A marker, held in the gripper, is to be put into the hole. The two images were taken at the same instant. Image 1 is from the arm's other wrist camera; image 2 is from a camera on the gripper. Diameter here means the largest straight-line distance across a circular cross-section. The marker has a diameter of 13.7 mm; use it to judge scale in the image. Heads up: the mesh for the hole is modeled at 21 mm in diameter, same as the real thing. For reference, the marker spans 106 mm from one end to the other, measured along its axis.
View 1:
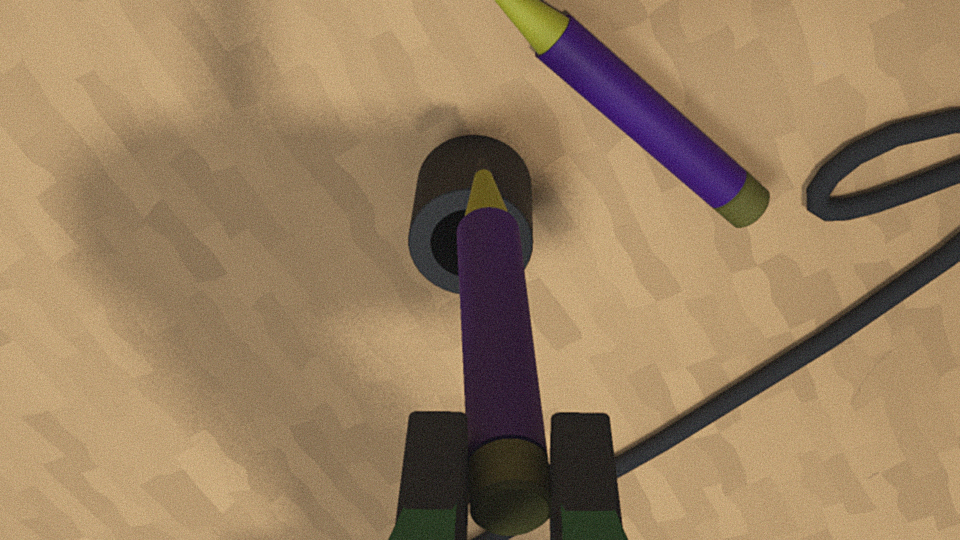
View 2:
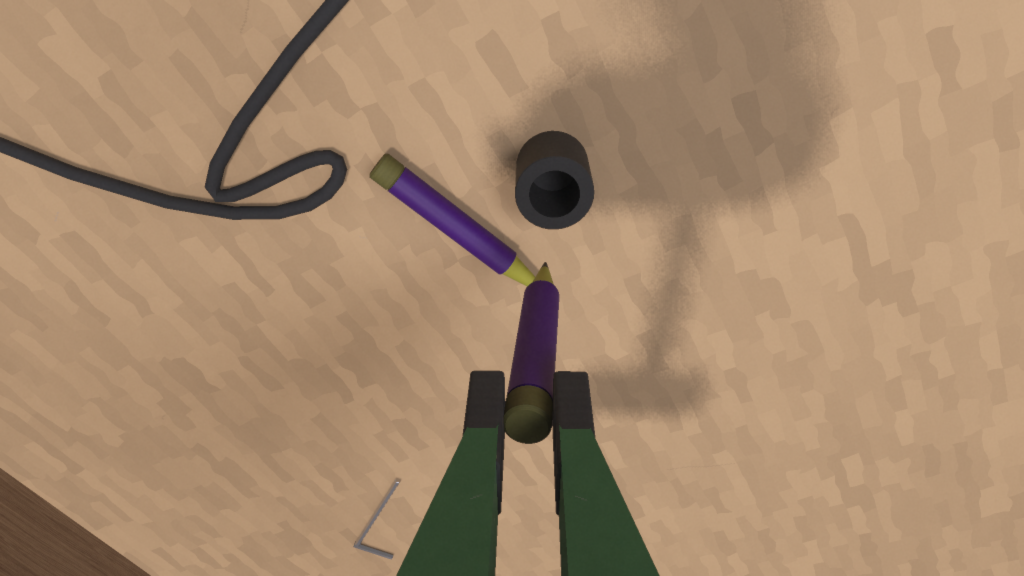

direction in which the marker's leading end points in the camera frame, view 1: [-0.04, -0.61, 0.79]
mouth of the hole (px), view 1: (470, 244)

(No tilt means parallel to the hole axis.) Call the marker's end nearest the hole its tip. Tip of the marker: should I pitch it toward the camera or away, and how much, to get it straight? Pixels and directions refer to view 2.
Toward, 5.7°

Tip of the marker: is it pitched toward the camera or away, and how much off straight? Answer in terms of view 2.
Away, 5.7°
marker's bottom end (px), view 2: (545, 263)

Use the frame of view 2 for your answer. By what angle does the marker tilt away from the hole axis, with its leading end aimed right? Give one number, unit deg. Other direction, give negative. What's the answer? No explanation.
3.6
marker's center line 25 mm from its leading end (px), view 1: (487, 220)
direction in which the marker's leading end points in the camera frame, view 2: [0.10, -0.46, 0.89]

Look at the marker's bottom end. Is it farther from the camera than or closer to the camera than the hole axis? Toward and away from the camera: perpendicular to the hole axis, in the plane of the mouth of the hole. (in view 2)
farther

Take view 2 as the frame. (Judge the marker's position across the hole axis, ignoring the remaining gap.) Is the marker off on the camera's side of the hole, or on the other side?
the other side
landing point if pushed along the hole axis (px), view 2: (545, 254)
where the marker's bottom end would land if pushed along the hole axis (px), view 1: (482, 145)

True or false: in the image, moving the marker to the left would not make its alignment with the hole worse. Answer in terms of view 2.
False
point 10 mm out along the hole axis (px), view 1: (469, 264)
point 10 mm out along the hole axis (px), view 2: (555, 204)
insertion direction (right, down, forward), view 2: [0.03, -0.54, 0.84]
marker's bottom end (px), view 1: (481, 160)
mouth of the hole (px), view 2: (554, 194)

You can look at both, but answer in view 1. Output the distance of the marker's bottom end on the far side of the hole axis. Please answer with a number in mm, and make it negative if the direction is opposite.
-28.4

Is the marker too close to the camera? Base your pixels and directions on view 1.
Yes.
